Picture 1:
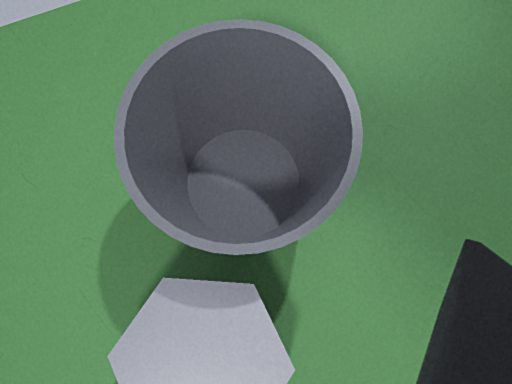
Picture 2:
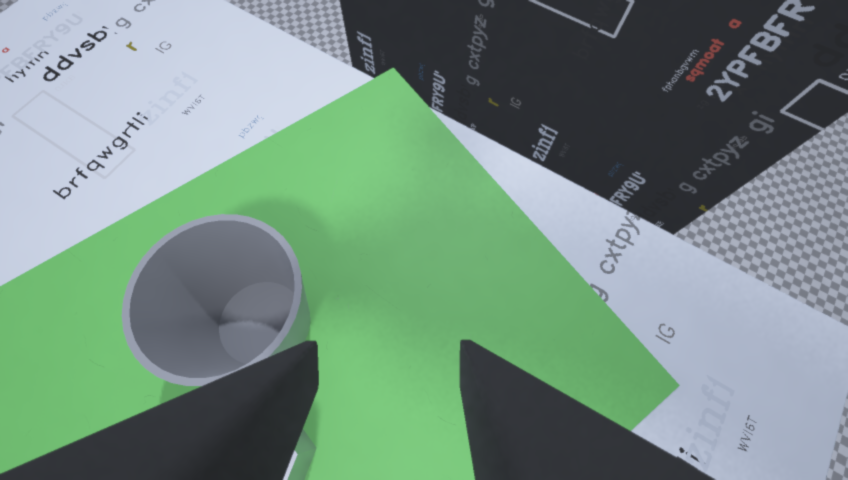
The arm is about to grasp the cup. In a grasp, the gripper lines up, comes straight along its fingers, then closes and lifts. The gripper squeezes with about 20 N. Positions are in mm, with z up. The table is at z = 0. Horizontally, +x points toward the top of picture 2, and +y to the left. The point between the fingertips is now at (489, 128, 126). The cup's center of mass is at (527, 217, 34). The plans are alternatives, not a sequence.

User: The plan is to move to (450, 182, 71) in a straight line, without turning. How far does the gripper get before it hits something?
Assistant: All the way

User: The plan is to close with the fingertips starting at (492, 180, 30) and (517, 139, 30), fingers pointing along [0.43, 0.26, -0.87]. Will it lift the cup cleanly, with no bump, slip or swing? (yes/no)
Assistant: no

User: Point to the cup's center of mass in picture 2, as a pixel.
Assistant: (244, 311)

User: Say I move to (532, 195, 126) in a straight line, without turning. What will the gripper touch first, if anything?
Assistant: Nothing

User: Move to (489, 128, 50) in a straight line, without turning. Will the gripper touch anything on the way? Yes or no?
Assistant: No
